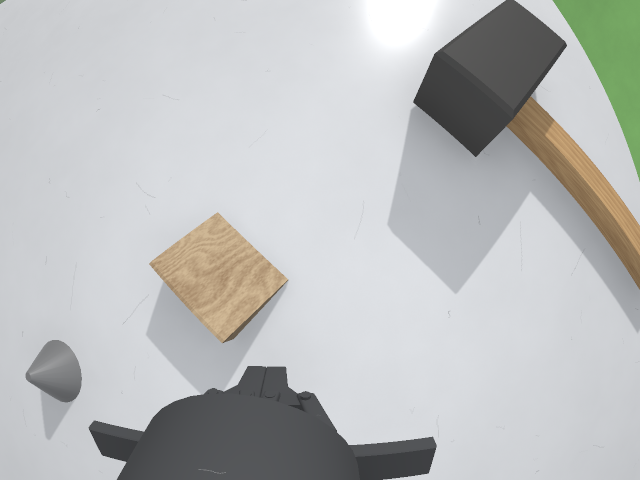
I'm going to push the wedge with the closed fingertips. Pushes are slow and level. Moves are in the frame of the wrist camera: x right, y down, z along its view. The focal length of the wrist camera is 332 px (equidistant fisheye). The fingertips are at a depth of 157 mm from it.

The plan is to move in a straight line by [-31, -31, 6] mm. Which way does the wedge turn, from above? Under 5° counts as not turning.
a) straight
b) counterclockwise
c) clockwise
c
